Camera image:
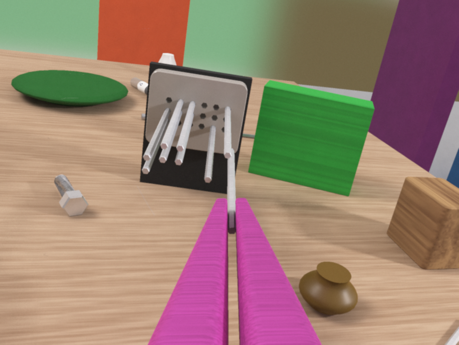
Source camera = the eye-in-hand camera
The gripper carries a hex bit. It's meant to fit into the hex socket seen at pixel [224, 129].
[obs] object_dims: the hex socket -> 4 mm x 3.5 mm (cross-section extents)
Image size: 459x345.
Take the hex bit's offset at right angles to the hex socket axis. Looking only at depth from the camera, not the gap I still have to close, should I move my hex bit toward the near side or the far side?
Toward the far side.

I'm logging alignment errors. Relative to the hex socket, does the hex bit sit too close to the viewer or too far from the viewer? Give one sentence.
It sits too close to the viewer.

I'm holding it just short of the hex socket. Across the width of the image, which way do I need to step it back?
To the left.

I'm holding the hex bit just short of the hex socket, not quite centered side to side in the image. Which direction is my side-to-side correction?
Leftward.

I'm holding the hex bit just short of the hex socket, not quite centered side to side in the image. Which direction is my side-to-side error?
Rightward.
